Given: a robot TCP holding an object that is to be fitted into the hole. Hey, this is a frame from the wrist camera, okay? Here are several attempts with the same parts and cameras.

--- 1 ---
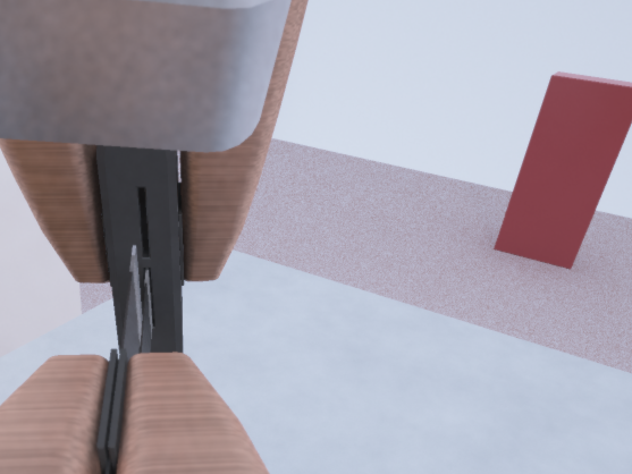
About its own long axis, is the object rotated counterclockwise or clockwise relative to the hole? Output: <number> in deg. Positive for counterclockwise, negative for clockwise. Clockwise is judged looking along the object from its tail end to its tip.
0
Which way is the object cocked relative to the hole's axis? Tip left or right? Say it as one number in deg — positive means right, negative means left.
0
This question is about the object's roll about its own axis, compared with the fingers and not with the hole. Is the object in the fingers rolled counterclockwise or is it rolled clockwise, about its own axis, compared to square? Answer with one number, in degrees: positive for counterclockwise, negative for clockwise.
0
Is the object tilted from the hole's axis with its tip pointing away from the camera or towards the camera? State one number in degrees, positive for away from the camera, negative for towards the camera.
0
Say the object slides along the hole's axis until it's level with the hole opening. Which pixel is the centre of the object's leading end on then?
[143, 224]

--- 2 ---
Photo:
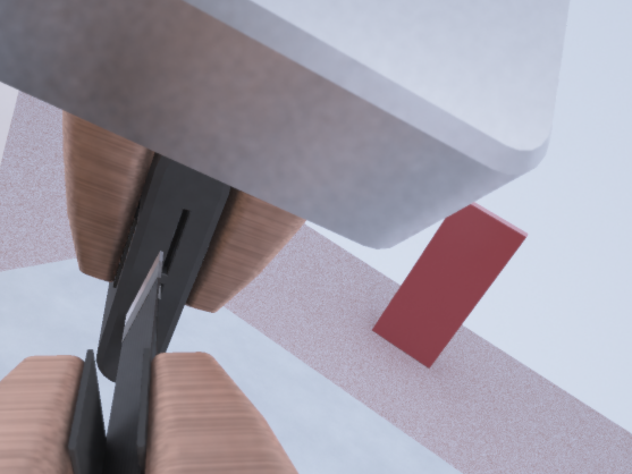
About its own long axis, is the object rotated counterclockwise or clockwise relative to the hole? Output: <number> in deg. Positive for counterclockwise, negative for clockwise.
-8
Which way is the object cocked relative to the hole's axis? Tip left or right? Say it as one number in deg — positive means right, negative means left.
2
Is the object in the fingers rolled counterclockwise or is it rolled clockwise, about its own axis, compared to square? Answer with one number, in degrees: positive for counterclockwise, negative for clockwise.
-28
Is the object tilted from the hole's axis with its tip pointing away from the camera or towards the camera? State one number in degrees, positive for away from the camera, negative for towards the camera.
0
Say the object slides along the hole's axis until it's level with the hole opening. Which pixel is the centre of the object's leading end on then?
[148, 228]

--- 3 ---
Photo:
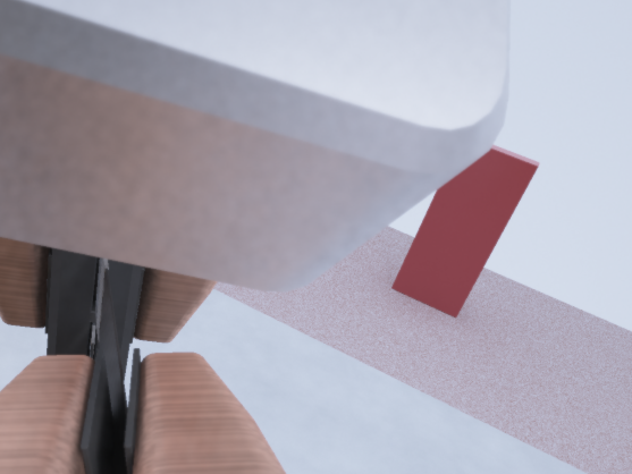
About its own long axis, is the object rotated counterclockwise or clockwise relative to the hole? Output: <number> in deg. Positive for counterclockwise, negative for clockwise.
1
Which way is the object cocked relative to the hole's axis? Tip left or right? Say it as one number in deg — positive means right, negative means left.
-5
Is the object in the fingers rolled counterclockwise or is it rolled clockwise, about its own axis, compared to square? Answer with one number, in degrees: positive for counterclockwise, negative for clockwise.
-11
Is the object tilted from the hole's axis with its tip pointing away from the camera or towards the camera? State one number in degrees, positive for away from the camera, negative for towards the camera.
0
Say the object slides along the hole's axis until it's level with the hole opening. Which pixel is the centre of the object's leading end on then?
[100, 274]

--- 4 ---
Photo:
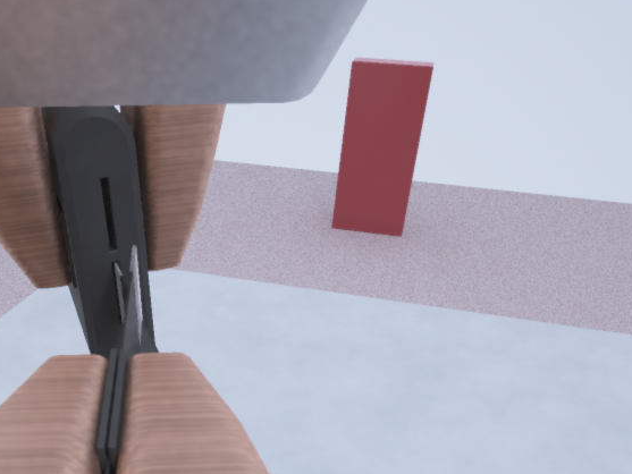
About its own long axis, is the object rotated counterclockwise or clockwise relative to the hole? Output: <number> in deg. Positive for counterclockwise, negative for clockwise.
-1
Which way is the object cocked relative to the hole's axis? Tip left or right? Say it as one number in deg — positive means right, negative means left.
15
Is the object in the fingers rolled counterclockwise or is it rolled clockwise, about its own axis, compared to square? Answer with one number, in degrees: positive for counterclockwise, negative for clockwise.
0
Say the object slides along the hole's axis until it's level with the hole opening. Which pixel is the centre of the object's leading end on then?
[110, 229]

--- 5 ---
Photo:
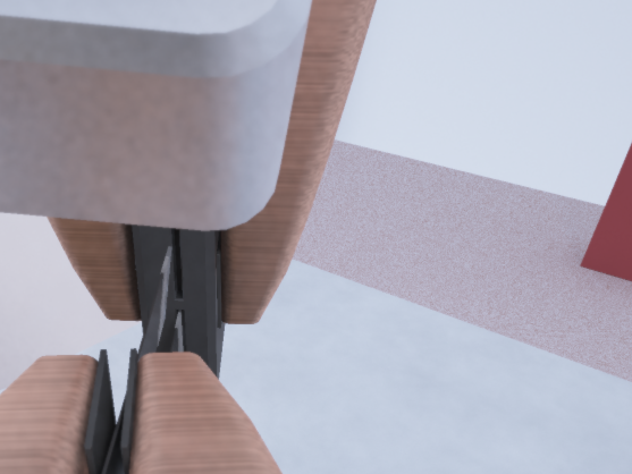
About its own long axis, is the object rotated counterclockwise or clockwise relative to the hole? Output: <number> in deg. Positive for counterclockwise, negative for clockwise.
-8
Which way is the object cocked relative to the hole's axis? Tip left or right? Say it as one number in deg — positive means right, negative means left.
0
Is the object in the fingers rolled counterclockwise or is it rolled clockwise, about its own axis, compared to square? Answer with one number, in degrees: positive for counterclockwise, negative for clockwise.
-8
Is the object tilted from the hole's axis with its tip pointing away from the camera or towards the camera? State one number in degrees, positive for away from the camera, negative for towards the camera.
0
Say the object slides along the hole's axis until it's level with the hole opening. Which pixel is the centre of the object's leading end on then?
[173, 257]

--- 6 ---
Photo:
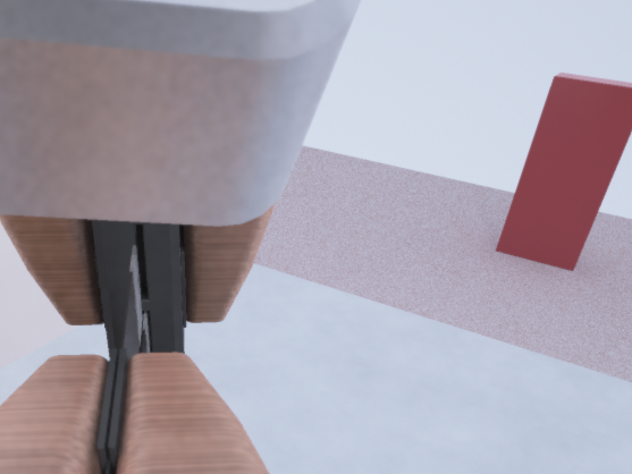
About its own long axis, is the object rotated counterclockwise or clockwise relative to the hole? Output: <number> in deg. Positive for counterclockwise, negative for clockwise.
0
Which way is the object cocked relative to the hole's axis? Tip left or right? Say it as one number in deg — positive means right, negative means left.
0
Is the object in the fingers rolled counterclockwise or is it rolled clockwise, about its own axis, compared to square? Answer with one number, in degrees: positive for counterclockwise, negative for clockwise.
0
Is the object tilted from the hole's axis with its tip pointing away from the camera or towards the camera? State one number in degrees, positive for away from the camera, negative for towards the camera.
0
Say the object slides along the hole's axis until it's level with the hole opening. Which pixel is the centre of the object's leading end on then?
[139, 264]
